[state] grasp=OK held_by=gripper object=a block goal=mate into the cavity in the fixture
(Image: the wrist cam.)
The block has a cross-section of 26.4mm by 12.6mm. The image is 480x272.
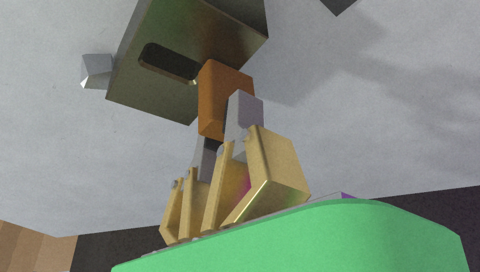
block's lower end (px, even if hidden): [226, 75]
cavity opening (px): [172, 65]
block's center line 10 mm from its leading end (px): [227, 89]
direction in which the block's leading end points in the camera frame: [-0.08, -0.83, 0.55]
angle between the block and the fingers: 9 degrees
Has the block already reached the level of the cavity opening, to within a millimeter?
yes
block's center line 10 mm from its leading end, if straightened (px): [226, 90]
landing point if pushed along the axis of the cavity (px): [226, 74]
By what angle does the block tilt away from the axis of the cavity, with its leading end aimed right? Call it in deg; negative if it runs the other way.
-2
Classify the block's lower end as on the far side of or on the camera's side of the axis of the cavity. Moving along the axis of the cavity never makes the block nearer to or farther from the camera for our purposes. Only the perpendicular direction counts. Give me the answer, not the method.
far side
